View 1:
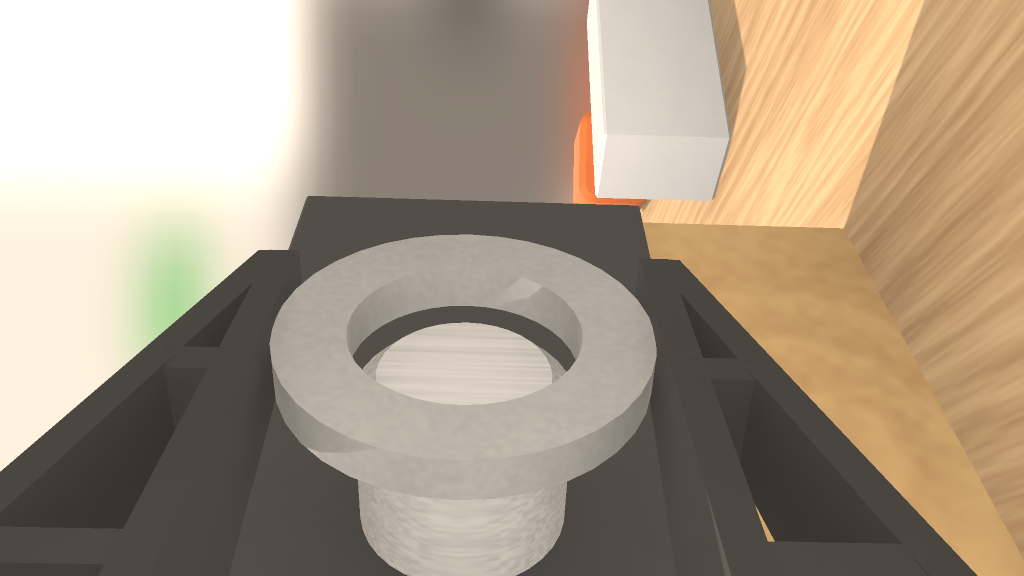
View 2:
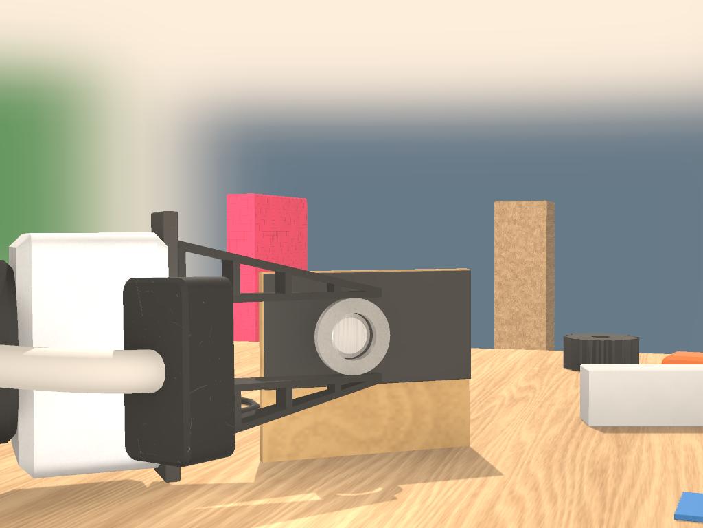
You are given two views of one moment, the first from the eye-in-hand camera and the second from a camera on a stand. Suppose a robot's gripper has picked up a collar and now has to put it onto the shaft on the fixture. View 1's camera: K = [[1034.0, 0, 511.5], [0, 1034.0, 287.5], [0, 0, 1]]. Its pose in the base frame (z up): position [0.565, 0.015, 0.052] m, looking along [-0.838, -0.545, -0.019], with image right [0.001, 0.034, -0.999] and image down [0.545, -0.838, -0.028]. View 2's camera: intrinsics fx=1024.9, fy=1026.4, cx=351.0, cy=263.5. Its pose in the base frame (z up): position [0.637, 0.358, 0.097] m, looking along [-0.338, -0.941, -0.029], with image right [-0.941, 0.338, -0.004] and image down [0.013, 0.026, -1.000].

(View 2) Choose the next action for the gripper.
It's lined up and straight, so slide it straight on.

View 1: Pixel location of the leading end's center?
[464, 369]

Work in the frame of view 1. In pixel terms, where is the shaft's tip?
[464, 373]

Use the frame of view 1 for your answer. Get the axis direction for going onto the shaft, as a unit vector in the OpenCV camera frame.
[-0.03, 0.84, 0.54]

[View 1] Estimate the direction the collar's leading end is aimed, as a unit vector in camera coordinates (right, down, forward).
[-0.04, 0.84, 0.54]

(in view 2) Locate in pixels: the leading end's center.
[350, 335]

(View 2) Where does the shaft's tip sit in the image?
[350, 335]

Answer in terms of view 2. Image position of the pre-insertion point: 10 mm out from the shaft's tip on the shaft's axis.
[358, 337]

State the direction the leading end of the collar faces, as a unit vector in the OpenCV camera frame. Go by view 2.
[-0.34, -0.03, 0.94]

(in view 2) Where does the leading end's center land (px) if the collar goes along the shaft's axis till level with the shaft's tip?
[350, 335]

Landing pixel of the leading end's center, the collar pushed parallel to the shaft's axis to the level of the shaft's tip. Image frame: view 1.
[464, 372]
